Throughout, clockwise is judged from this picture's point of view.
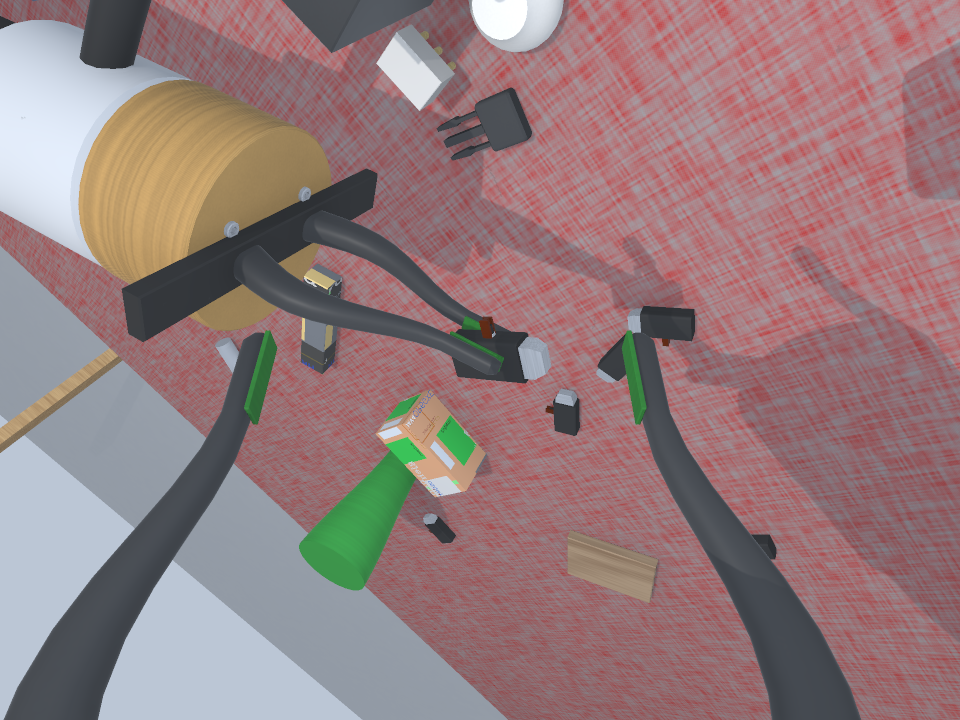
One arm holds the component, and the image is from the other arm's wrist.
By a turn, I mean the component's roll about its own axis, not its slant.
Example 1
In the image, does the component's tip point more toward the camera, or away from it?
Toward
